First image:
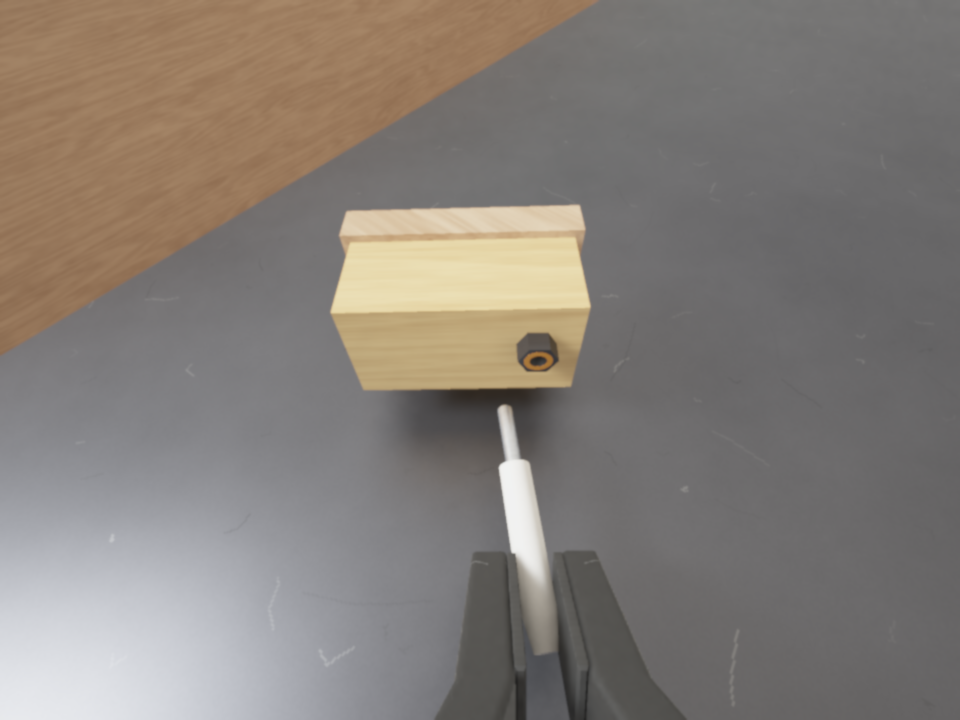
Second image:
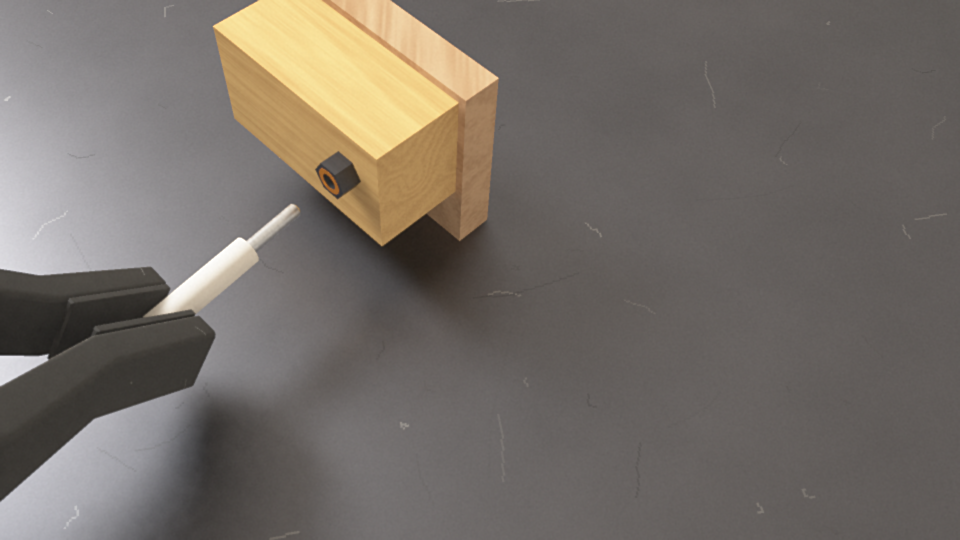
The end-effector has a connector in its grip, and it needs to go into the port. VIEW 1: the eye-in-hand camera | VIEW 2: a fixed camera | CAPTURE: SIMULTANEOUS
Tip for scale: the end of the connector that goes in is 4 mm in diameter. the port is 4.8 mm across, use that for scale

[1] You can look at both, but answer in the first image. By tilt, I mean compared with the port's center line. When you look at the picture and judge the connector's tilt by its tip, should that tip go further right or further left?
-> The tip should go further right.

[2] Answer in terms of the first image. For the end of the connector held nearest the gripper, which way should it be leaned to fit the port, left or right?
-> left

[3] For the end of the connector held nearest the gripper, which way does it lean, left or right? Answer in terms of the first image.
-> right

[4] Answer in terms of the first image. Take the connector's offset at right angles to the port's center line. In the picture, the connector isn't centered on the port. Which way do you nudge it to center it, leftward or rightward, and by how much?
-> Rightward, 10.2 mm

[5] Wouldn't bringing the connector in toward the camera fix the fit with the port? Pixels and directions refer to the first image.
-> Yes

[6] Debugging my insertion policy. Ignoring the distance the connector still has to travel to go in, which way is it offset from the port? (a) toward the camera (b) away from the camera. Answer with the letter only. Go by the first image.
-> b

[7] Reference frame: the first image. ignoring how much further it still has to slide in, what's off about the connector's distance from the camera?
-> it's too far
